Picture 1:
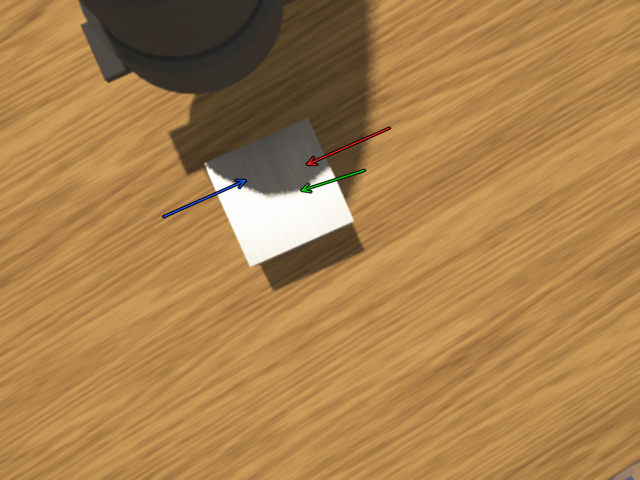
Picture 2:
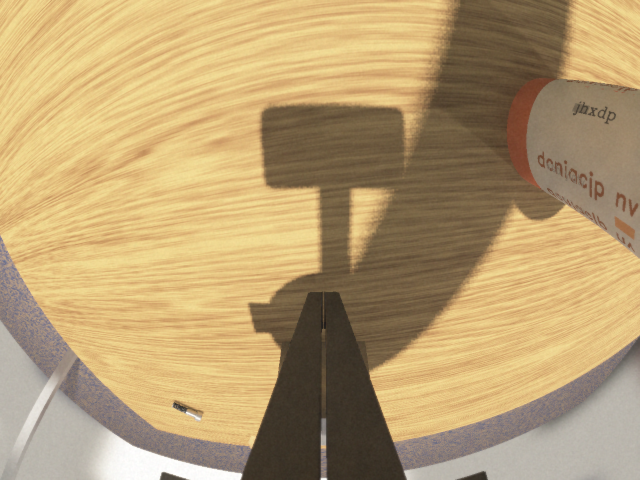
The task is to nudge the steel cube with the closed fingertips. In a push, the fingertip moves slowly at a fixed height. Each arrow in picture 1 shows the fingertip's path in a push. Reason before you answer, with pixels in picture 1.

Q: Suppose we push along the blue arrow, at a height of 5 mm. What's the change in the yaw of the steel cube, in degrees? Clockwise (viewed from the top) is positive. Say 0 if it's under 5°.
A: Center of mass: (282, 196)
Path: (163, 216) to (245, 180)
Looking along the push, its line passes 18 mm left of the center of mass.
Pushing on the left turns it clockwise.
Answer: 22
